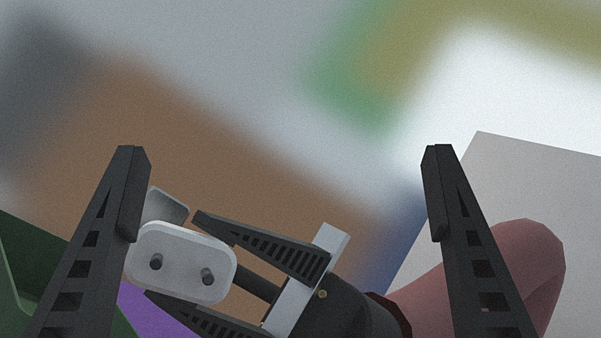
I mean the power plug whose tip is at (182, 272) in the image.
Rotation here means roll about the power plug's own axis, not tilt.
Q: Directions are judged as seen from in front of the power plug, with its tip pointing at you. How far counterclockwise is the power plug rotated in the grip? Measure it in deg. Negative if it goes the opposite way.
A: 13.5
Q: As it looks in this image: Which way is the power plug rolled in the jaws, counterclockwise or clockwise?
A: counterclockwise
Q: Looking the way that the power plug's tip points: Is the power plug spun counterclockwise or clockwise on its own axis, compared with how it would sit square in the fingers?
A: clockwise
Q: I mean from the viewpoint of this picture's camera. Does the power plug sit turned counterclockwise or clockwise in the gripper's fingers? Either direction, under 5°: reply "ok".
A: counterclockwise
